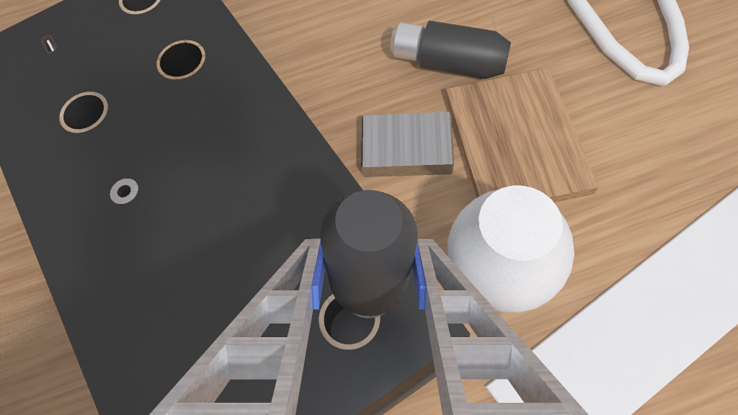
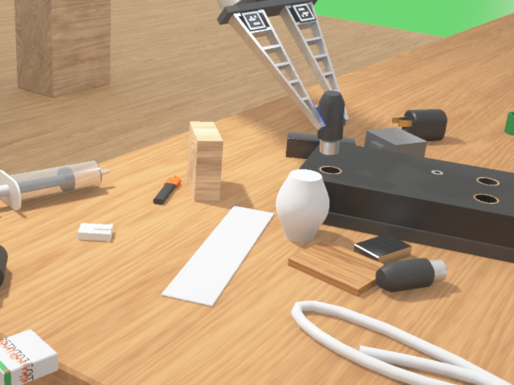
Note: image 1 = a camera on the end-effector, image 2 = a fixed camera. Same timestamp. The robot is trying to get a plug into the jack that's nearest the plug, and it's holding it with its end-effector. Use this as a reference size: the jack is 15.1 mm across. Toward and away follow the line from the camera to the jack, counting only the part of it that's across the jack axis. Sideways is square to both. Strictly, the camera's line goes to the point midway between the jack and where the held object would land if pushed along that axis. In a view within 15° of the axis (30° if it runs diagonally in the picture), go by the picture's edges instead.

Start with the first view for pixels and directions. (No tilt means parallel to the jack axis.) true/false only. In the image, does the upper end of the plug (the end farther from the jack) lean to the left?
false

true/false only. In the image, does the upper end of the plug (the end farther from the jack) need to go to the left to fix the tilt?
true

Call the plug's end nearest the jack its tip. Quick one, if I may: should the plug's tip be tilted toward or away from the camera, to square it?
Toward

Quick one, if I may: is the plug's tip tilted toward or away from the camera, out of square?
Away

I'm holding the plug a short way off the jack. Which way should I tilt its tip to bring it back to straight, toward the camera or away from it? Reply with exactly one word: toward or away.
toward

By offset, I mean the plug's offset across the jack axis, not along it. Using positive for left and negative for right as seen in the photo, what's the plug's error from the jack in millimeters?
-7.6 mm

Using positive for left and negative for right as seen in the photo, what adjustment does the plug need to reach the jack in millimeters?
+7.6 mm

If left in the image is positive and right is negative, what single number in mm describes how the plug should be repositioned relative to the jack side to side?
+7.6 mm
